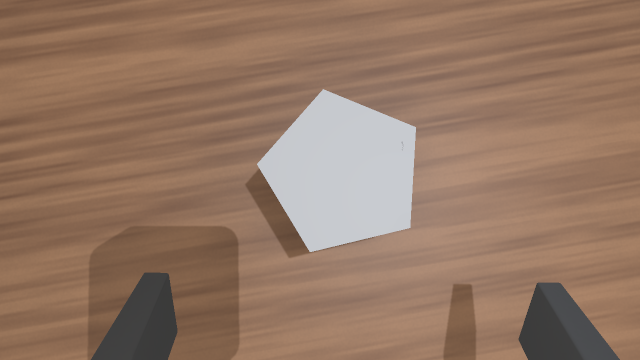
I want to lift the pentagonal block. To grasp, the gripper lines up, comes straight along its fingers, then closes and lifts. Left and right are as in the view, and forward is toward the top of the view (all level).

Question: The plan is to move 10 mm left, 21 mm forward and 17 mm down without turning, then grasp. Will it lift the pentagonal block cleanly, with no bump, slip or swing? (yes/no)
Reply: yes

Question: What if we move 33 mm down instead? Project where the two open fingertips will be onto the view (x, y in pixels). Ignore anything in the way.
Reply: (205, 287) and (476, 293)

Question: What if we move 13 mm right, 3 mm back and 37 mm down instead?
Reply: (252, 294) and (514, 301)

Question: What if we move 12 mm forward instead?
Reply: (175, 252) and (524, 261)
